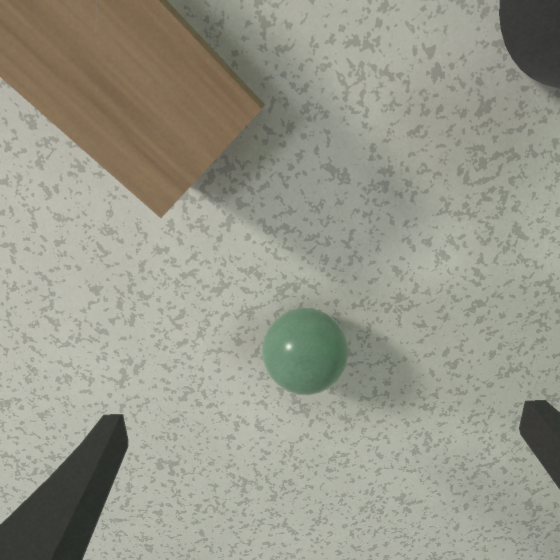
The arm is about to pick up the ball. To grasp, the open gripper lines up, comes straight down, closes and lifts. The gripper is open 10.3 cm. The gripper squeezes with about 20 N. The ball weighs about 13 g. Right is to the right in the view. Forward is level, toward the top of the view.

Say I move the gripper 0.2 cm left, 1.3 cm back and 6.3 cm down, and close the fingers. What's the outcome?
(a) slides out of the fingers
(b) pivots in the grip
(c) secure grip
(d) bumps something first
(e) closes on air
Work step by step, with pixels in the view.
Open fingertips: (172, 345) and (429, 336)
Their height above the table: 1.6 cm
Way in: clear.
The fingers overlap it by 1.9 cm from their tips.
Width at the pads: 3.4 cm
Once gripped, the pads press on it head-on.
Weight: about 13 g
Center of mass: (304, 350), 0.4 cm horizontally from the middle of where it's gripped
The pads can hold that.
Answer: c
